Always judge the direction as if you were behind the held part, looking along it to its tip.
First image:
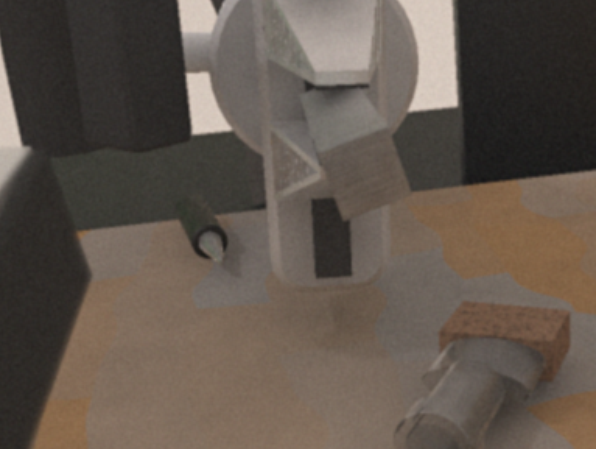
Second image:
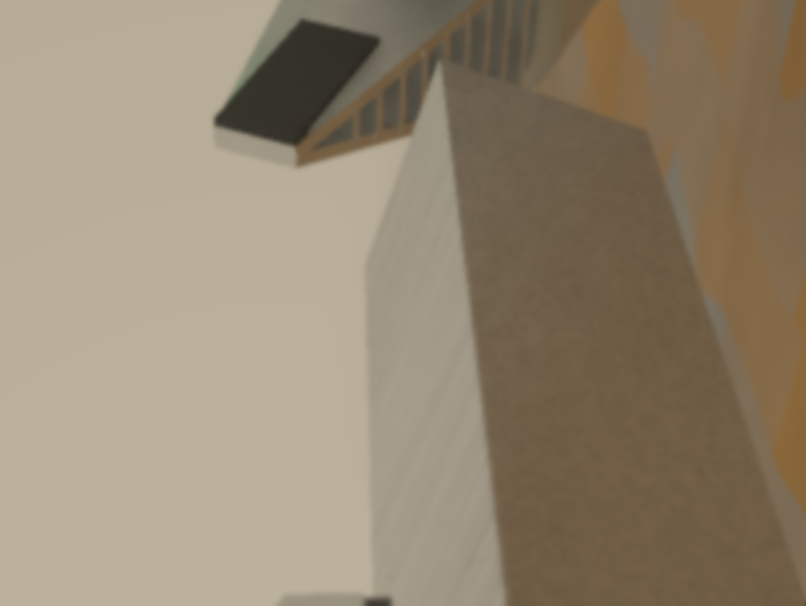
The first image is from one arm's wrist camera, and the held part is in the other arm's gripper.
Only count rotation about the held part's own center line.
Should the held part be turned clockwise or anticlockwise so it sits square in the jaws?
anticlockwise
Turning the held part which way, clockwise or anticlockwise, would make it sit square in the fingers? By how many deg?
18 degrees anticlockwise
